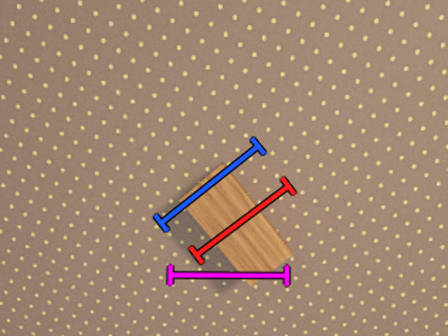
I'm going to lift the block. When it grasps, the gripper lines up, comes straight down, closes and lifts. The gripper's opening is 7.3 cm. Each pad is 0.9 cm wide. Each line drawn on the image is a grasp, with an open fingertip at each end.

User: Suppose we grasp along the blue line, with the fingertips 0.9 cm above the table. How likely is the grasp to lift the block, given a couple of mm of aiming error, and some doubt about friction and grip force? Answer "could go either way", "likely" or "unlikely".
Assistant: likely
